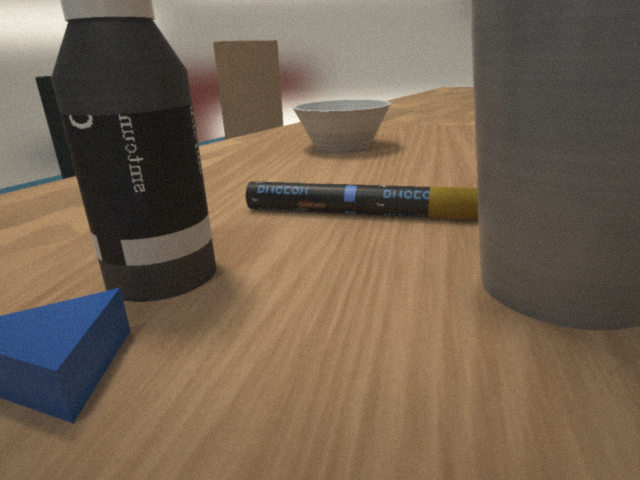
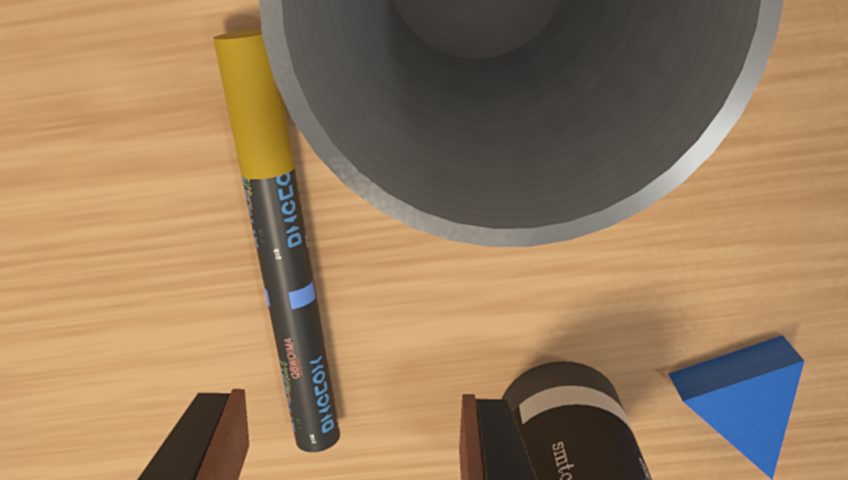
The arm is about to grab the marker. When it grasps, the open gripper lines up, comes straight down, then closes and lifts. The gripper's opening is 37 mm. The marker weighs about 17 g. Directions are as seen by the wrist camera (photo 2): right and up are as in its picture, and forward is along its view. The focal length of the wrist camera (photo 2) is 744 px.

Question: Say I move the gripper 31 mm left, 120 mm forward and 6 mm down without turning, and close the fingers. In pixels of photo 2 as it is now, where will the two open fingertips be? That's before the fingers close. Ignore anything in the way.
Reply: (241, 350) and (351, 353)

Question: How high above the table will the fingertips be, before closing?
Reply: 8 mm

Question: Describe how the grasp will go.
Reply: It's held firmly, and lifts cleanly.

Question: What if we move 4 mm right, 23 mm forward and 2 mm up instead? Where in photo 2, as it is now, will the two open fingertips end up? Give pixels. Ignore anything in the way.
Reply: (295, 381) and (476, 385)
